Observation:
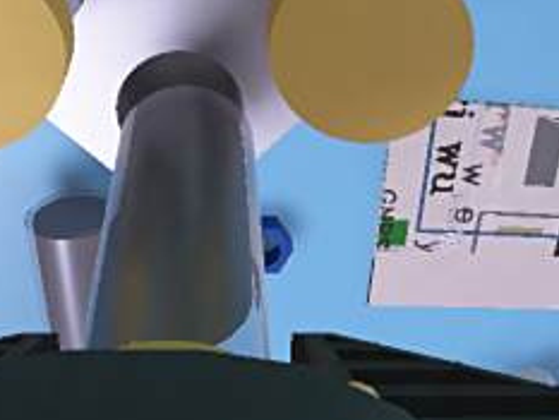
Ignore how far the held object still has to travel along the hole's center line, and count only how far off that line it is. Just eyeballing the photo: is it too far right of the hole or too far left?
It's too far right.
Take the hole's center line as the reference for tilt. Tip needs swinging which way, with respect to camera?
Away from the camera.
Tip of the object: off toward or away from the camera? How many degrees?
Toward, 2°
